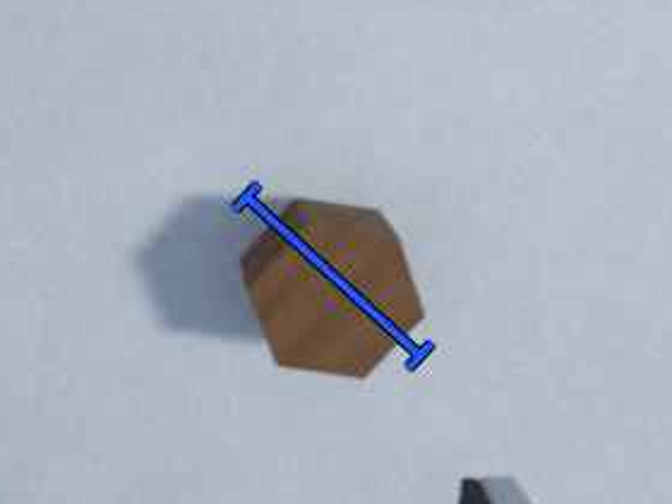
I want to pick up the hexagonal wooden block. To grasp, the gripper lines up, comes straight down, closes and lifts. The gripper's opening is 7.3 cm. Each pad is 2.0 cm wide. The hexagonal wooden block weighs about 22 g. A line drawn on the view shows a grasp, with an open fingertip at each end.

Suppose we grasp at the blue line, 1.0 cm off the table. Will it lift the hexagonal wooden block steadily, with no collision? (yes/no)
yes
